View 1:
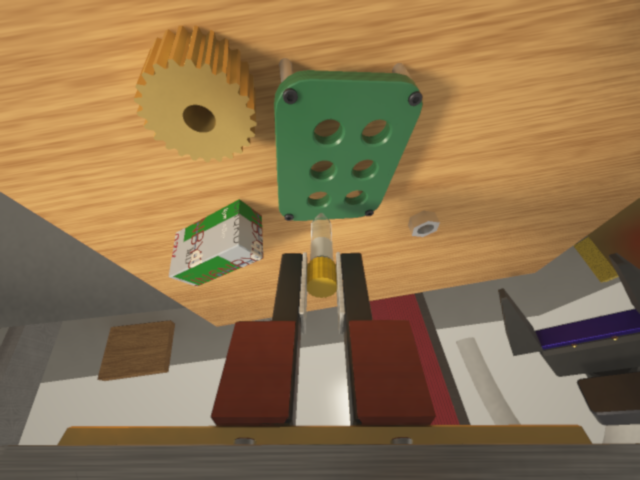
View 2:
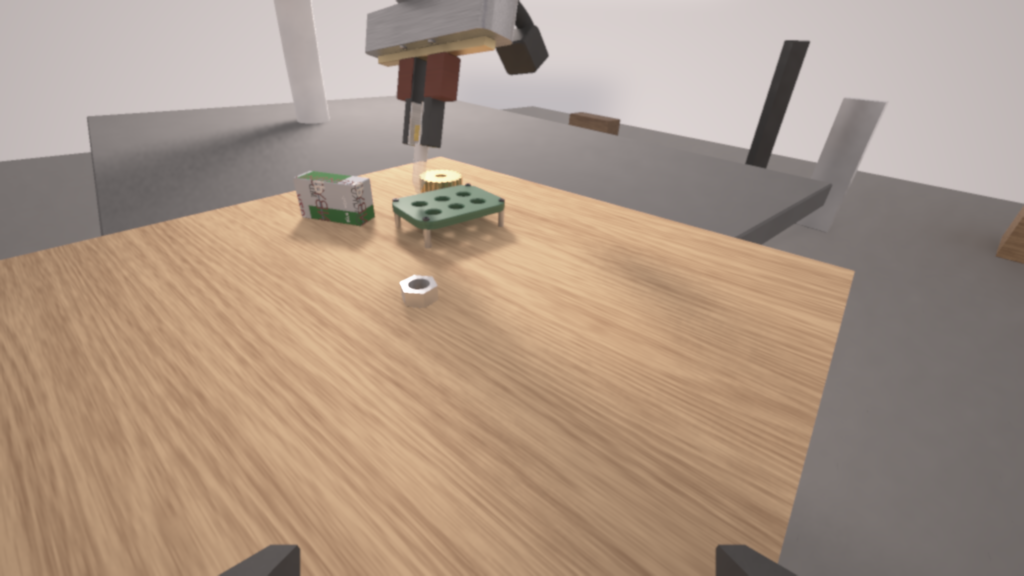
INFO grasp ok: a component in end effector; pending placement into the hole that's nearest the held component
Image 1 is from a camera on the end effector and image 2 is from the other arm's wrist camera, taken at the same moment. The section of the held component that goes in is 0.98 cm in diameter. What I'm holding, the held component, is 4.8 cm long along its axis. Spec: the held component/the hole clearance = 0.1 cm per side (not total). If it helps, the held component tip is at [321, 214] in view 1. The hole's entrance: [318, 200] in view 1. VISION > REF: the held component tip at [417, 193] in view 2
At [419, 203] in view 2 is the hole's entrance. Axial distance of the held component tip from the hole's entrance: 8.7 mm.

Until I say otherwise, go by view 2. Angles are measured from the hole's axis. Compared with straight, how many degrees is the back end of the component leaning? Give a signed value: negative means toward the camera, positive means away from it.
+16.2°
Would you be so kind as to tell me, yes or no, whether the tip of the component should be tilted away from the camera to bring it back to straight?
Yes
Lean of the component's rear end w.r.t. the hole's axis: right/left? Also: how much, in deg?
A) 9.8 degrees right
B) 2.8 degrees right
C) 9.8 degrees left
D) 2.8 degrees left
A
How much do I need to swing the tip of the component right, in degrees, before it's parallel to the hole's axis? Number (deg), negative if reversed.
9.8
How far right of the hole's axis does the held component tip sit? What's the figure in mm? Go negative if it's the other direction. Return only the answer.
-0.9
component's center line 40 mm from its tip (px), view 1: [321, 272]
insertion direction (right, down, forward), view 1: [-0.14, -0.84, 0.53]
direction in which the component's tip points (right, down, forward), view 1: [0.00, -0.65, 0.76]
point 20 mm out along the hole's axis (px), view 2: [417, 178]
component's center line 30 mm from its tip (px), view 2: [421, 152]
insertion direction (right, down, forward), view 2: [-0.03, 0.85, 0.52]
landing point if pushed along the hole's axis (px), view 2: [418, 204]
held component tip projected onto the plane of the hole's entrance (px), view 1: [318, 201]
